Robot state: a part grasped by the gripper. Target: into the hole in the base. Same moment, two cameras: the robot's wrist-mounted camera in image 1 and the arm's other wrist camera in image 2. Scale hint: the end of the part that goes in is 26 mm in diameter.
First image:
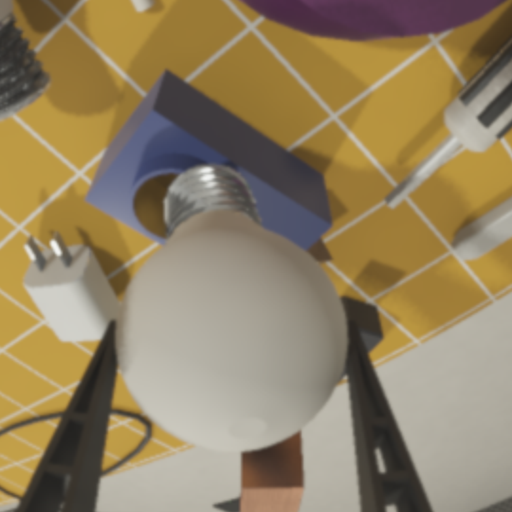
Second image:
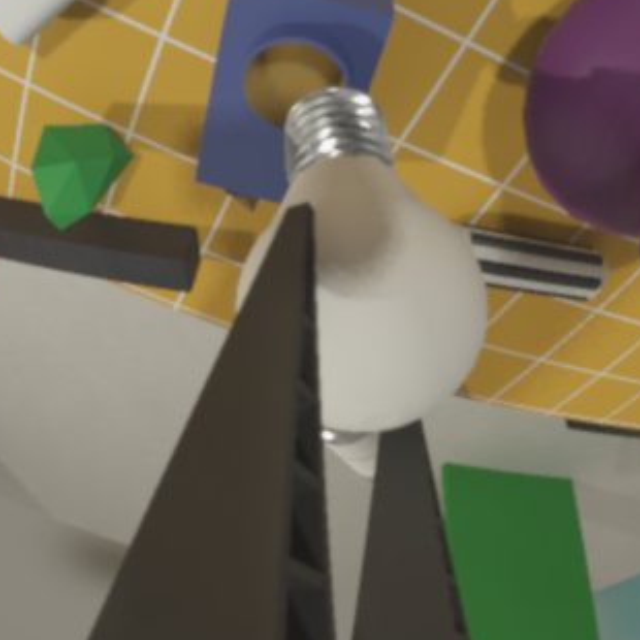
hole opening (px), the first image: [175, 208]
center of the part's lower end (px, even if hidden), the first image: [209, 201]
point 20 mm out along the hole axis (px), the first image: [167, 253]
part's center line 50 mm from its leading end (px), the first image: [228, 320]
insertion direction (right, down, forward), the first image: [0.01, -0.49, 0.87]
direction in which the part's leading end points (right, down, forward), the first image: [-0.14, -0.39, 0.91]
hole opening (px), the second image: [294, 88]
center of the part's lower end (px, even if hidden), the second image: [334, 124]
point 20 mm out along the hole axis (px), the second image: [284, 132]
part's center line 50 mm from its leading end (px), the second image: [358, 286]
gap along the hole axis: 0.51 cm
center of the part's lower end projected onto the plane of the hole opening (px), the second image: [335, 113]
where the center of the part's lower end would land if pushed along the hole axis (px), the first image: [210, 191]
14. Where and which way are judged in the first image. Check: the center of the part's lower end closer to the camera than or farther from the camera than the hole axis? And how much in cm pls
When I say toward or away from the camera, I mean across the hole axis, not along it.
closer, 0.87 cm
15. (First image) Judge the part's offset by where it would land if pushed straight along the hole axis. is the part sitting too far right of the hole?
yes
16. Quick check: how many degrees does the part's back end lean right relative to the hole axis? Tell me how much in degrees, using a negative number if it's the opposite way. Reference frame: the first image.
+7.4
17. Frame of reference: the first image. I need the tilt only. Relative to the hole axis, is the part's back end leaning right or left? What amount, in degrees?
right, 7.4°
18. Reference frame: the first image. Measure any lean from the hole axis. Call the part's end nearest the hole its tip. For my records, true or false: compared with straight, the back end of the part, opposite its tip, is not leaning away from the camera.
True
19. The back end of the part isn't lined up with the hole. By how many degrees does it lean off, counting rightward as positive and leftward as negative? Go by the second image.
+9.6°
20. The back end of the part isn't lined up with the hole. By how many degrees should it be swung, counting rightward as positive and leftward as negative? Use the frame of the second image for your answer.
-9.6°
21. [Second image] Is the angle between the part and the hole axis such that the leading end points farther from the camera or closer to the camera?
closer
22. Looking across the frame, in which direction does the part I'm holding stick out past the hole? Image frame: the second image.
To the right.
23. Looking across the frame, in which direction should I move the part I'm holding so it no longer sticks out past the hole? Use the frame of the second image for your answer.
To the left.
